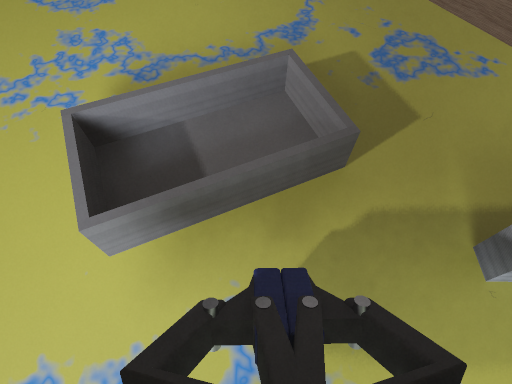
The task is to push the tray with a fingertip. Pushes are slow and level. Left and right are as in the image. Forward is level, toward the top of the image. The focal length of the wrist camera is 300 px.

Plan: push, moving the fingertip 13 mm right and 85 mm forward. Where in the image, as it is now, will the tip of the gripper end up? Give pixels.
(299, 110)

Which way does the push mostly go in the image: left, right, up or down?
up

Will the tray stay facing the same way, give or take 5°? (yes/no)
no
